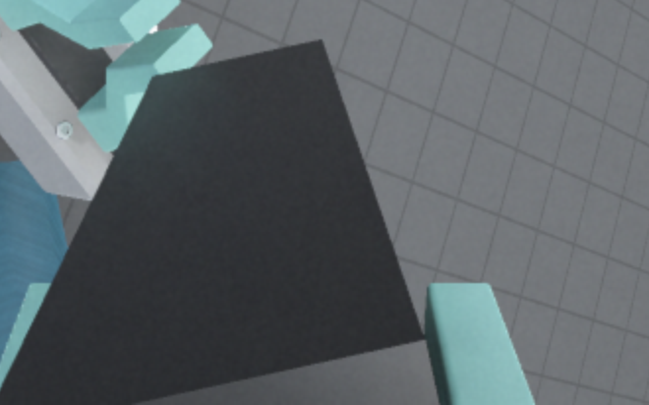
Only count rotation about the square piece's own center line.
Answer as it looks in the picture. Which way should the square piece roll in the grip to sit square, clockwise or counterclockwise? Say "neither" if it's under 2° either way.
clockwise

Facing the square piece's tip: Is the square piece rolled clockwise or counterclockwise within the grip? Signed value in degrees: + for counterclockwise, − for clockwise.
-12

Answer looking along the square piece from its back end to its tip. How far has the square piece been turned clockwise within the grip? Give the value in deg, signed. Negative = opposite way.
-12

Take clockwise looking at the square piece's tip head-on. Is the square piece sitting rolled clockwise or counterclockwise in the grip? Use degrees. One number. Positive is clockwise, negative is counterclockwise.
12
